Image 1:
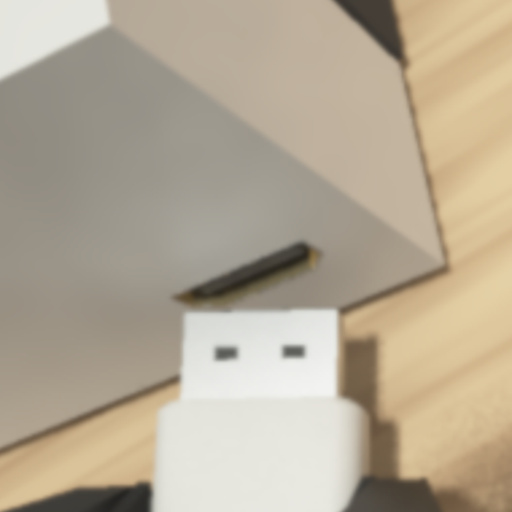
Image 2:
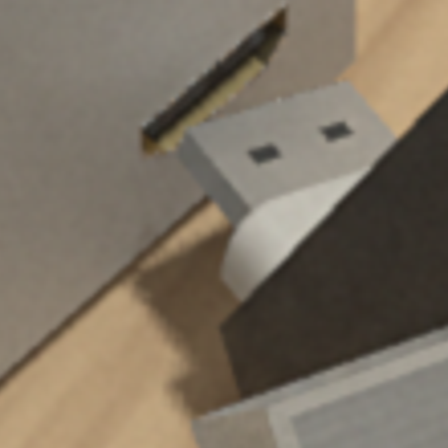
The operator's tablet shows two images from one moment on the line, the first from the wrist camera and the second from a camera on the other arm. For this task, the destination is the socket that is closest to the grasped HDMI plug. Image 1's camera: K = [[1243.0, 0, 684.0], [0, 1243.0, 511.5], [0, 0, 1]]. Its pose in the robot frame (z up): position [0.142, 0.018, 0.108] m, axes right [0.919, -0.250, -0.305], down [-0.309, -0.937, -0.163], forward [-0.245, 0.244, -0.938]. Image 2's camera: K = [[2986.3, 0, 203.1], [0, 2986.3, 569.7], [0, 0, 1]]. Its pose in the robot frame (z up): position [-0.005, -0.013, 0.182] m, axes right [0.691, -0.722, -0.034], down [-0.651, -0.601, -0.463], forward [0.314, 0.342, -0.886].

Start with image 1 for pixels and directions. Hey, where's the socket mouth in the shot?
[252, 278]
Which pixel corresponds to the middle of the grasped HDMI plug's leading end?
[269, 317]
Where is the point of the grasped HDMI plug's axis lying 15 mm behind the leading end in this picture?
[263, 471]
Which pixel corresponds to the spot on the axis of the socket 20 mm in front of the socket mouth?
[289, 475]
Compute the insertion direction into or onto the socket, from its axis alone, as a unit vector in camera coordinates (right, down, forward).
[-0.25, -0.94, 0.24]
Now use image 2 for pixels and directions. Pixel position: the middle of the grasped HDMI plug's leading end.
[258, 125]
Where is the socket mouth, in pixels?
[215, 87]
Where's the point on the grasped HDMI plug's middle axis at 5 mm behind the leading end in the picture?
[298, 173]
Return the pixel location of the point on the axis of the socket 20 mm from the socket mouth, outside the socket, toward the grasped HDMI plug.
[431, 250]
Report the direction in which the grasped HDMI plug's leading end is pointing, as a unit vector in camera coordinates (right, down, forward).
[-0.55, -0.73, 0.42]
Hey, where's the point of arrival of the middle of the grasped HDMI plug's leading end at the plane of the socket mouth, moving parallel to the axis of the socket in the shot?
[218, 95]
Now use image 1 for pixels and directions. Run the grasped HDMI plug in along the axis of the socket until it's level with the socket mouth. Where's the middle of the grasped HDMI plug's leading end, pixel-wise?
[262, 281]
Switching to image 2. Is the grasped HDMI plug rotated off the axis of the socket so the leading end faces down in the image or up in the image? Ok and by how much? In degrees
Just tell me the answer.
Up, 11°
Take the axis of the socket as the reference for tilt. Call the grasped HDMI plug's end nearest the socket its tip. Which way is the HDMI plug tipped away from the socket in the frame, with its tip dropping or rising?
rising
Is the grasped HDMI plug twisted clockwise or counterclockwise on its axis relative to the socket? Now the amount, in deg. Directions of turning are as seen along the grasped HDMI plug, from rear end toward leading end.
Clockwise, 19°
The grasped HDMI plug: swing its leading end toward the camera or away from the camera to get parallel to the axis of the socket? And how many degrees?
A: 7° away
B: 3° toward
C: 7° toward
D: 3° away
C
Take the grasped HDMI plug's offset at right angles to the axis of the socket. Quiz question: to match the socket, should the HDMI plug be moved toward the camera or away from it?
Toward it
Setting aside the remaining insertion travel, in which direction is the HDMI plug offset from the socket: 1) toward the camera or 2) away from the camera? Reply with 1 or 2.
2
